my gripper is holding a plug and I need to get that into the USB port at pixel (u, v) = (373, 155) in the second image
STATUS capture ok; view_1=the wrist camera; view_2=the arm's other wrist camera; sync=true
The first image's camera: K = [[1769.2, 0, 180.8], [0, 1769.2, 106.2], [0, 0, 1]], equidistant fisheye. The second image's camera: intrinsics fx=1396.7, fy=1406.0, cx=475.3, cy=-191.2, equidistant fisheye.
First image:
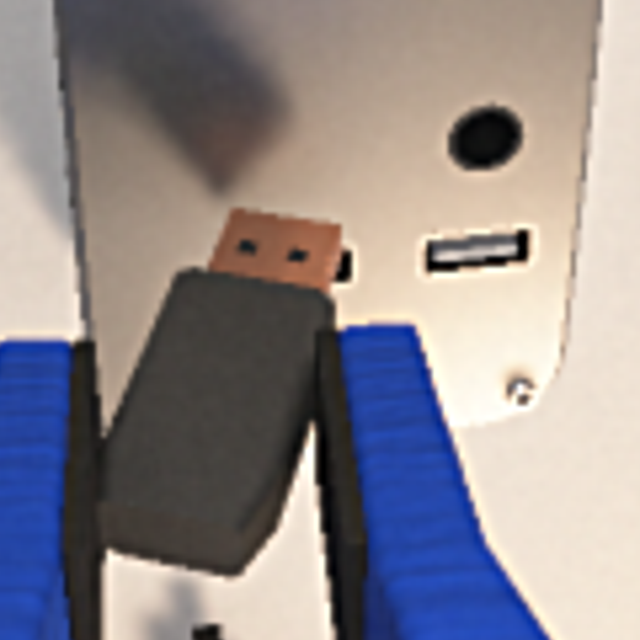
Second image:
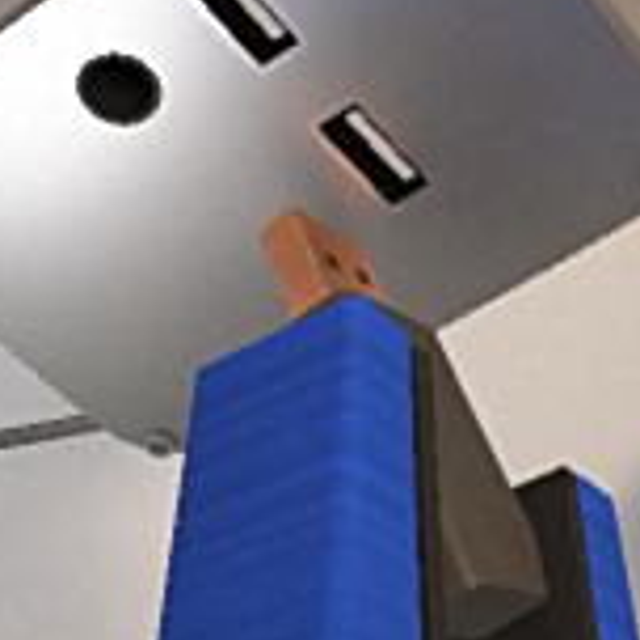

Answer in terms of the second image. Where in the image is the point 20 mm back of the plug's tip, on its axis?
(383, 406)
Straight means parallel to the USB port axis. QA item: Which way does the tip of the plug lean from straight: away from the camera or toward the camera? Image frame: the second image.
The tip leans 14° toward the camera.
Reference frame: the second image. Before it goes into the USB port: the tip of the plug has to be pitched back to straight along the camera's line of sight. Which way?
Away from the lens
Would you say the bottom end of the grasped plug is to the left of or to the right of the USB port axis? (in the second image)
Left
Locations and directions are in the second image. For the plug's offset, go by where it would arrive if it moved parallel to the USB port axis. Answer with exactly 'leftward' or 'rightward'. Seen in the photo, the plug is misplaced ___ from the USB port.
leftward
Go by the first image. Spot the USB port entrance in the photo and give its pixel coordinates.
(296, 270)
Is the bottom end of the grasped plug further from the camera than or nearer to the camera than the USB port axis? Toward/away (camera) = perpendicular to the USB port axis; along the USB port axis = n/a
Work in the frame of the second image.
Further
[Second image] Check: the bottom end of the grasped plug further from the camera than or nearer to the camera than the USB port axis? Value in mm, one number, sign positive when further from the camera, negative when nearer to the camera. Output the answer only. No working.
+6.9
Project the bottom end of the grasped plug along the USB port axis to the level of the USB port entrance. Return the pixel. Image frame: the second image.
(312, 209)
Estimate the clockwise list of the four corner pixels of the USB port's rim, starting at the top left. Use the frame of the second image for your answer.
(315, 126), (355, 102), (430, 183), (391, 206)
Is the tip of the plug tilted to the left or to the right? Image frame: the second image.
The tip is tilted to the left.
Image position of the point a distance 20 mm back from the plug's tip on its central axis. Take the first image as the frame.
(235, 367)
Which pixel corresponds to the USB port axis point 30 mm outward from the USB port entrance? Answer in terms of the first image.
(345, 457)
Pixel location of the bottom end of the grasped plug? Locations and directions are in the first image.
(287, 229)
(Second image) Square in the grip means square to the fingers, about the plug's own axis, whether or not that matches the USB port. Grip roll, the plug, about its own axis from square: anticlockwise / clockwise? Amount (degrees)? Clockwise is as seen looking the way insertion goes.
2° anticlockwise
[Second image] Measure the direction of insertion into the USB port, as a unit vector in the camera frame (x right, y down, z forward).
[-0.07, -0.38, 0.92]
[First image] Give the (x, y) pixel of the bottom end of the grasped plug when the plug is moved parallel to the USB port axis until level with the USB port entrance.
(281, 205)
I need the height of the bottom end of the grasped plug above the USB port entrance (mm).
4.4
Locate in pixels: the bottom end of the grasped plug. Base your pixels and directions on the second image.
(310, 237)
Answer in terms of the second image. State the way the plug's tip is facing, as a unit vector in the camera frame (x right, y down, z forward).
[-0.39, -0.57, 0.72]
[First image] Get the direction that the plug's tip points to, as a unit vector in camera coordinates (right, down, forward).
[0.29, -0.62, 0.72]
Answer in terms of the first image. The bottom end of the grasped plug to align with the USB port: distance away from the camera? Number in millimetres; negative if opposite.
+9.2
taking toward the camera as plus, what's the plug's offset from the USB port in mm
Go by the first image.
+9.2 mm
